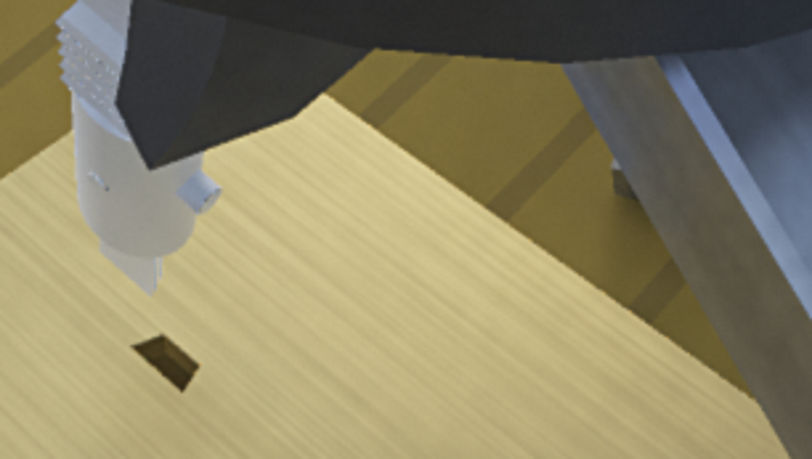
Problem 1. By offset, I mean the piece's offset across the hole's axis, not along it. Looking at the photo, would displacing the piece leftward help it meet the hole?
No
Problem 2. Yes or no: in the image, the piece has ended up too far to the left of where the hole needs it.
Yes
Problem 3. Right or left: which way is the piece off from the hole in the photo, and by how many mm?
Left, 2 mm
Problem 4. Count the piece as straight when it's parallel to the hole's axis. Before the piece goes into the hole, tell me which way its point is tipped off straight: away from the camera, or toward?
Away
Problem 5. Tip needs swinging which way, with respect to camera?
Toward the camera.
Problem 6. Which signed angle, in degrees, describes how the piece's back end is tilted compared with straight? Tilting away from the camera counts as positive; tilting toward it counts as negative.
-18°
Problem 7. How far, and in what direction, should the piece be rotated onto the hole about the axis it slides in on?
5 degrees clockwise
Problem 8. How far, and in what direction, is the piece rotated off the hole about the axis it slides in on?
5 degrees counterclockwise
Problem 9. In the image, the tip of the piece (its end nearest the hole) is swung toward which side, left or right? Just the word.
left
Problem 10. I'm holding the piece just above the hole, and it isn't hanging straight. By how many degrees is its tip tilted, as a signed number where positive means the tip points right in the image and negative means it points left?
-5°
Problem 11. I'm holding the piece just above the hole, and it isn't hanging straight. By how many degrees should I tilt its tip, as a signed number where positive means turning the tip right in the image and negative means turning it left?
5°
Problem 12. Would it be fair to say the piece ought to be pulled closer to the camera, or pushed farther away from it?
pulled
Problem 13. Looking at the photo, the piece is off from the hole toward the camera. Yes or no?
No
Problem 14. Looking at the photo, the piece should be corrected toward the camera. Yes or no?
Yes
